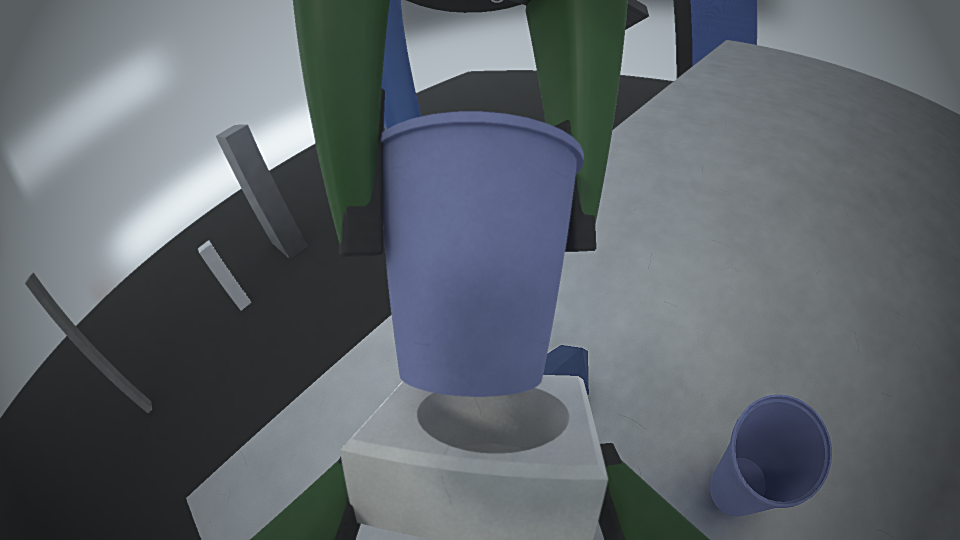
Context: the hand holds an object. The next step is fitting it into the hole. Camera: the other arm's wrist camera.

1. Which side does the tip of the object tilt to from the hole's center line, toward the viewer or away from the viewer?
Toward
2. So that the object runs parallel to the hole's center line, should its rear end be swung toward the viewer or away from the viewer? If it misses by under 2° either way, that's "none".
Toward
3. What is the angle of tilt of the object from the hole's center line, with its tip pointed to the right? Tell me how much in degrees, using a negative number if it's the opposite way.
-1
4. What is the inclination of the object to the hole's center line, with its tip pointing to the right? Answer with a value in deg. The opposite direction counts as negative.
-1
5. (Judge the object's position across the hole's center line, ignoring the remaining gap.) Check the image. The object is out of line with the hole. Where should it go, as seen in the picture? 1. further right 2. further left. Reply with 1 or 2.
1
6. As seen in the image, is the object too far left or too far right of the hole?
Too far left
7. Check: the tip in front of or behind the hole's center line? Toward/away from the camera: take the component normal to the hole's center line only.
Behind
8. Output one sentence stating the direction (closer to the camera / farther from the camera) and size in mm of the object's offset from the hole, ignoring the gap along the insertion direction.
The object is 2.9 mm farther from the camera.
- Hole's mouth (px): (493, 411)
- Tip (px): (470, 375)
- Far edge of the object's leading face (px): (472, 361)
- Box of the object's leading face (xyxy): [399, 361, 541, 396]
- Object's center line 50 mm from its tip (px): (477, 159)
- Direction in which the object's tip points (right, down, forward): [-0.03, 1.00, -0.04]
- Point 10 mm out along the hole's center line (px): (494, 371)
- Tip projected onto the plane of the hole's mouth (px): (470, 405)
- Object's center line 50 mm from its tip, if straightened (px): (474, 150)
